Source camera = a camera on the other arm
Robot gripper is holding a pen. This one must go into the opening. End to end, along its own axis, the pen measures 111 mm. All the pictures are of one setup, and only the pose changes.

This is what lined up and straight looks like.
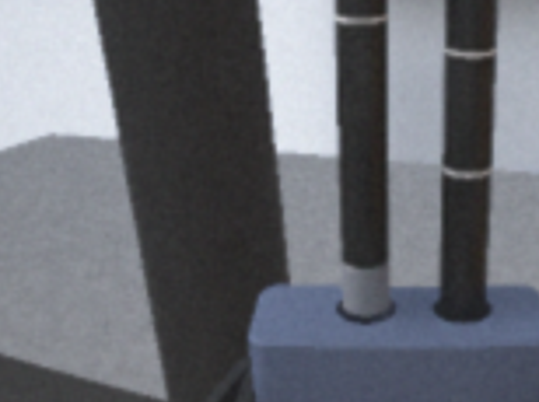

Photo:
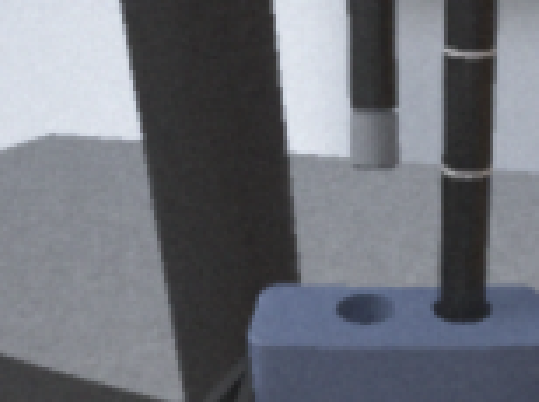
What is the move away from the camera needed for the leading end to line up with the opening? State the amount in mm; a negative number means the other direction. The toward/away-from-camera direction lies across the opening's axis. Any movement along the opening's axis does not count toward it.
-5.2
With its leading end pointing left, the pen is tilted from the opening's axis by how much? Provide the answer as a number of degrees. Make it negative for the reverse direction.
-1
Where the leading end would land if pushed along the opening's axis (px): x=377, y=294

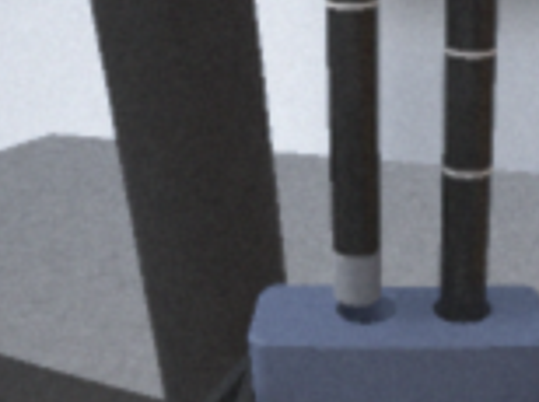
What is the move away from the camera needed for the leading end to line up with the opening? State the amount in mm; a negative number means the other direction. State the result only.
0.3
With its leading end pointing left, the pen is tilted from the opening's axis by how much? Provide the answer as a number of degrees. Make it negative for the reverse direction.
0
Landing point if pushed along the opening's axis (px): x=358, y=309

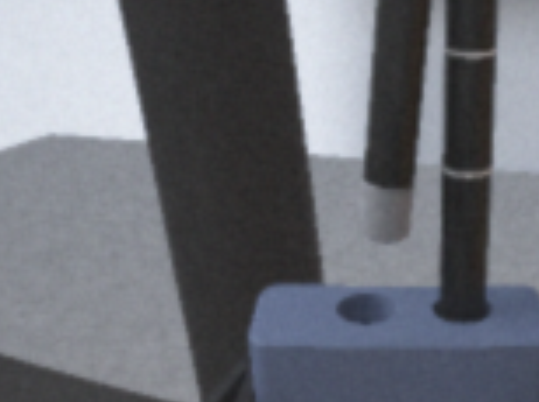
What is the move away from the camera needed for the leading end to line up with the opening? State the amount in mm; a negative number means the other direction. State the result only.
3.6
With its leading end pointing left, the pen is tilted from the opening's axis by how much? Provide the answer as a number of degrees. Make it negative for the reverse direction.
5
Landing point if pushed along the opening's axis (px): x=385, y=317

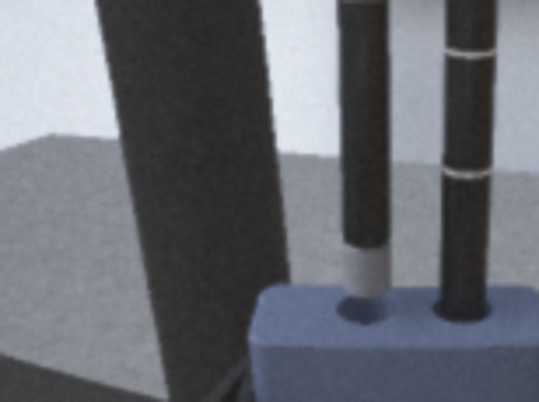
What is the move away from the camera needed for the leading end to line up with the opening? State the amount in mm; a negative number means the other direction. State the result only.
-0.1
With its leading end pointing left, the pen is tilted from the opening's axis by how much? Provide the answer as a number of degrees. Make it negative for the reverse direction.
0
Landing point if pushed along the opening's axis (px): x=368, y=308

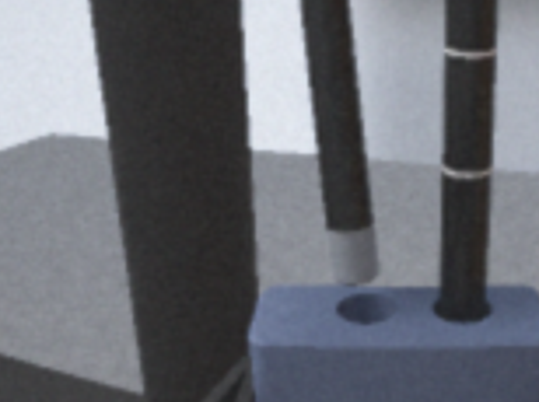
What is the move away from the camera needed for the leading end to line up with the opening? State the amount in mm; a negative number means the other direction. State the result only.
-1.6
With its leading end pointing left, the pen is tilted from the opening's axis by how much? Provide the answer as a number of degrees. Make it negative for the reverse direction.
-5
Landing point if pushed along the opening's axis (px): x=357, y=304

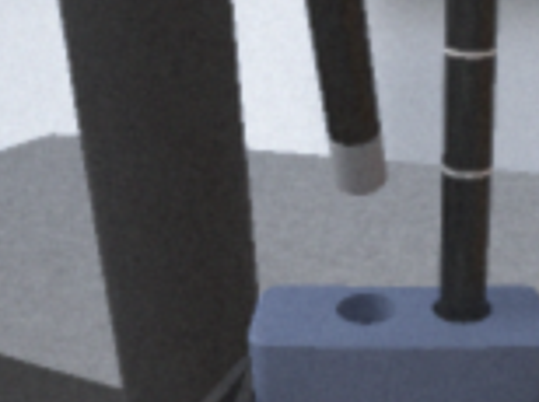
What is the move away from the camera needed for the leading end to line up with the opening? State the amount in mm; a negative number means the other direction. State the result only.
5.3
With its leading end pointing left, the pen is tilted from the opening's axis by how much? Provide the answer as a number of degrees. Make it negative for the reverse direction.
-6
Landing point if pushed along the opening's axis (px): x=365, y=323

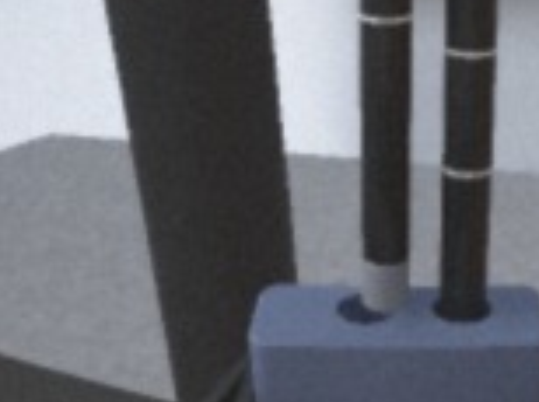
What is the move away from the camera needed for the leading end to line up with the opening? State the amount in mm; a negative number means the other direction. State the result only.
-1.0
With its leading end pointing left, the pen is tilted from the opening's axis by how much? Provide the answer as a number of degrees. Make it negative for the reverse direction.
0
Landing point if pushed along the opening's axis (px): x=386, y=305
